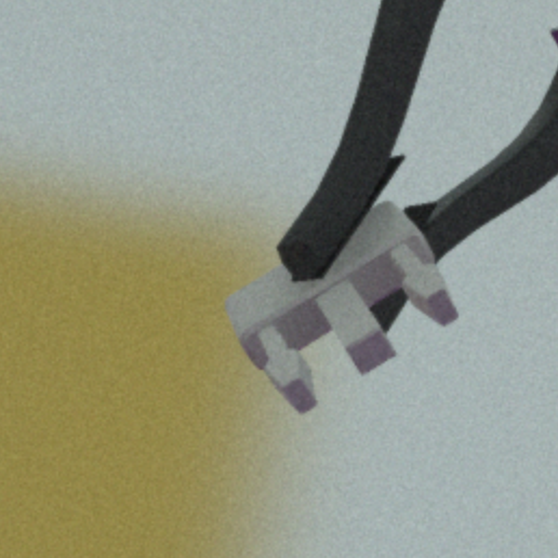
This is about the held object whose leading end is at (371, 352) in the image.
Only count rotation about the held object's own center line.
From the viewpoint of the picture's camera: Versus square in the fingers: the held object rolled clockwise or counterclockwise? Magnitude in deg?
6° clockwise

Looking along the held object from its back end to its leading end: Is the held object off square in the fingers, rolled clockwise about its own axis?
no
